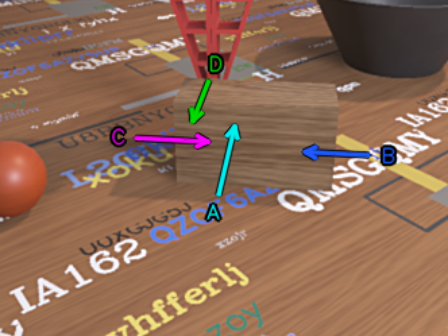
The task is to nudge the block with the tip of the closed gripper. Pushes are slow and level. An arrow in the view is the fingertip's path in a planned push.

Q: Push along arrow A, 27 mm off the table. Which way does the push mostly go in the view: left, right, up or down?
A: up

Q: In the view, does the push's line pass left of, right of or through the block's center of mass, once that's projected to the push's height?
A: Left of it

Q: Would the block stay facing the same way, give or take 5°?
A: No
